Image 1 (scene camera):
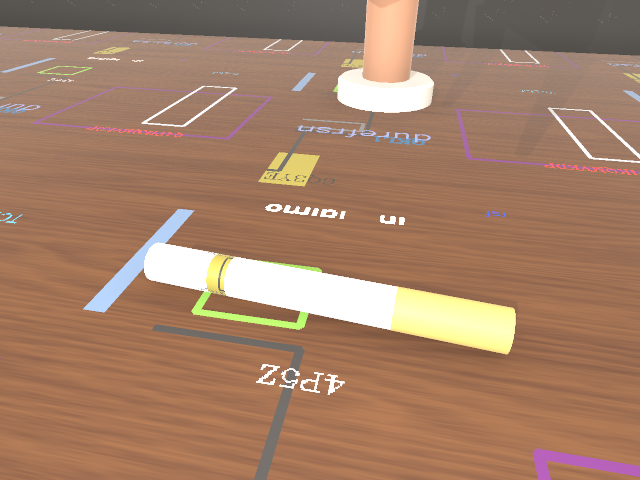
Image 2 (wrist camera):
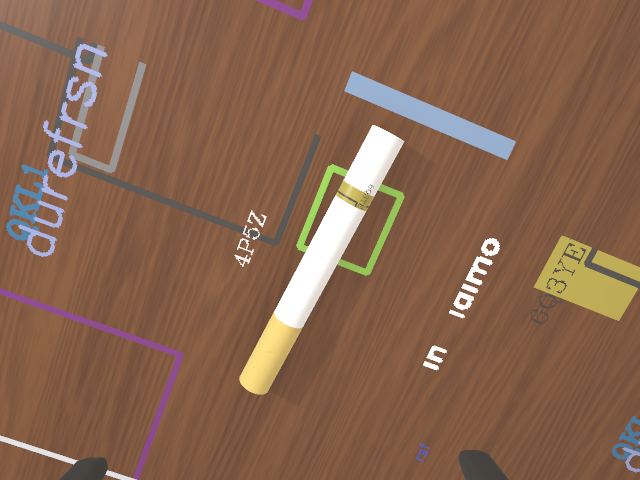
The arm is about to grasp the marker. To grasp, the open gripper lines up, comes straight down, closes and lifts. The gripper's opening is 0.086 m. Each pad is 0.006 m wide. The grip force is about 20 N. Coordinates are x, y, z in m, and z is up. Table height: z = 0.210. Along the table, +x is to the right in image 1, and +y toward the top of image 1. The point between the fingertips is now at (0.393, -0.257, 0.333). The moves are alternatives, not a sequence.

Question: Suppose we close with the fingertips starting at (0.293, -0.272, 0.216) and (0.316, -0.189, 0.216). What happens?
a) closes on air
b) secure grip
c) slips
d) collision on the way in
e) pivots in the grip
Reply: a

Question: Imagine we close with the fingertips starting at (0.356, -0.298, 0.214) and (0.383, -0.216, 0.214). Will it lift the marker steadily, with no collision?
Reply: Yes.

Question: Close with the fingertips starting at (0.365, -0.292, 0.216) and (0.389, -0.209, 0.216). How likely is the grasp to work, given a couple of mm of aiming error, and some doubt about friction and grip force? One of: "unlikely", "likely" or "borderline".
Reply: likely

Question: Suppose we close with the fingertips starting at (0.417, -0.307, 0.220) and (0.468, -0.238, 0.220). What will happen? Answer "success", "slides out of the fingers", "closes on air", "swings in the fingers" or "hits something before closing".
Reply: slides out of the fingers

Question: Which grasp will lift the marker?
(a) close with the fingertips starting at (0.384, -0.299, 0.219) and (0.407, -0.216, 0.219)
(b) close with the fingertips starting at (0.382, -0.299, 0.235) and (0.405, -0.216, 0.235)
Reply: (a)

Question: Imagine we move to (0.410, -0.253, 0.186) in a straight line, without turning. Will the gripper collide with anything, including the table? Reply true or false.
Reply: true

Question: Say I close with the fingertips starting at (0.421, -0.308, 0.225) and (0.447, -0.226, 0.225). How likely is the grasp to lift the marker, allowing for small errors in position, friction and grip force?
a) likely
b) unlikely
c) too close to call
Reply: b

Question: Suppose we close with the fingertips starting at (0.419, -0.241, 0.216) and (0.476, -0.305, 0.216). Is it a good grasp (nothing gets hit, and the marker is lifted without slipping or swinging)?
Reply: No

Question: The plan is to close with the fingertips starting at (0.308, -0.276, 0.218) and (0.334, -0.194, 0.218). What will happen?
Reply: It's held firmly, and lifts cleanly.

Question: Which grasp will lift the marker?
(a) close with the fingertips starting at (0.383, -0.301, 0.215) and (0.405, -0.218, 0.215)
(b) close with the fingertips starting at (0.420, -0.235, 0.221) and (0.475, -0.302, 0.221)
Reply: (a)

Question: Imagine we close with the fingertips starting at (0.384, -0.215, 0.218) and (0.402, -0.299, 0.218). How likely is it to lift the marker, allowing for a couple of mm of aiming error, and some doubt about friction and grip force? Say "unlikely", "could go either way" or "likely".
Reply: could go either way
